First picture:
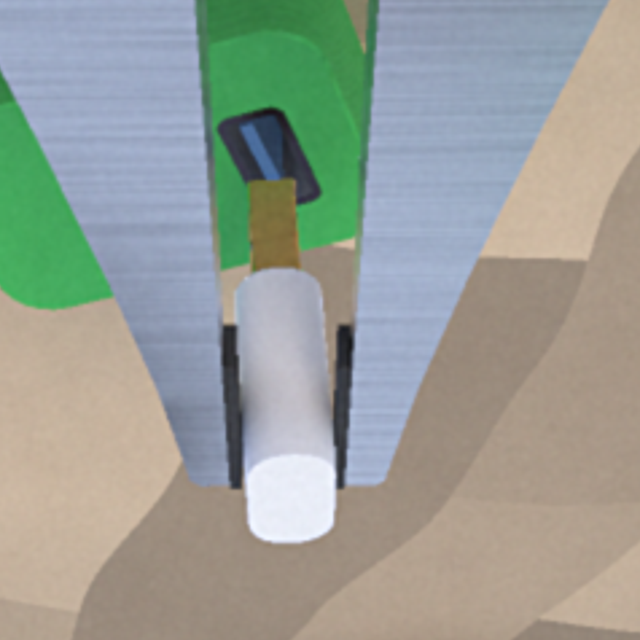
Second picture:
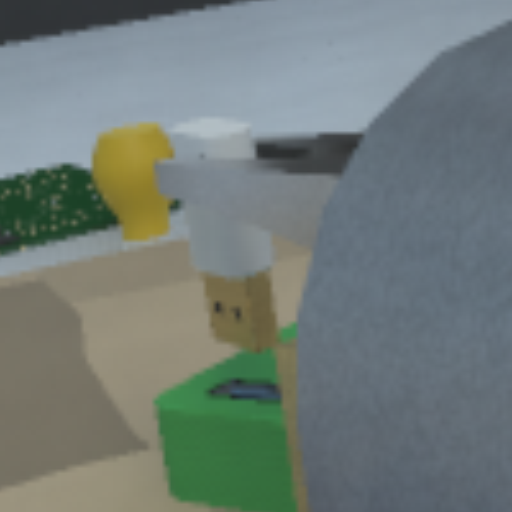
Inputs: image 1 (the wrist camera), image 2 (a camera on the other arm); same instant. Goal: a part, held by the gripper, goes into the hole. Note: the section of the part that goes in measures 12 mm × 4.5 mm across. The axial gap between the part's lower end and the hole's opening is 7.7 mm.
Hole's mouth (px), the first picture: (270,161)
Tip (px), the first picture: (271,220)
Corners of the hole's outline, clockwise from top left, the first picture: (226,126), (273,113), (312,194), (267,205)
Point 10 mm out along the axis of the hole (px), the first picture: (273,239)
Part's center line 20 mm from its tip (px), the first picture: (282,383)
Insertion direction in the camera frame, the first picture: [-0.02, -0.91, 0.42]
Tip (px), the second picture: (246,342)
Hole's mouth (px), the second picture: (253,390)
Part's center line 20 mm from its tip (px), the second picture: (224,214)
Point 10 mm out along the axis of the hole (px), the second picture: (243,327)
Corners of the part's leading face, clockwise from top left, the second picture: (212,339), (237,329), (281,345), (256,354)
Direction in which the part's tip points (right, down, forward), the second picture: [0.19, 0.96, 0.19]
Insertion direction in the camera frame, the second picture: [0.18, 0.97, 0.14]
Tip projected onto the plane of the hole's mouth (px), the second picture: (254,390)
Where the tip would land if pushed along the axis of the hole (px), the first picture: (269,160)

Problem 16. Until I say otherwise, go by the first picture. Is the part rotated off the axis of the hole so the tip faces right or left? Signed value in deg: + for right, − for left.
-2

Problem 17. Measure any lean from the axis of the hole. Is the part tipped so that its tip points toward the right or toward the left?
Its tip points toward the left.

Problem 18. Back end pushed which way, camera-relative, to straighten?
Away from the camera.

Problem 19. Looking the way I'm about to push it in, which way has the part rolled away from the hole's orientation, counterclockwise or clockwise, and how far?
Clockwise, 19°.

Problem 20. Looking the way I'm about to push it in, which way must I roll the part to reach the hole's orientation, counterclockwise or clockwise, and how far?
Counterclockwise, 19°.

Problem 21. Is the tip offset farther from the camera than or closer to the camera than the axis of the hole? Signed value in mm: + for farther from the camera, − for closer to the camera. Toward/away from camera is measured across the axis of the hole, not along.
-0.1

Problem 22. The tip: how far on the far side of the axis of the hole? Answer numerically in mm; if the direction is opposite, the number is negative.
-0.1
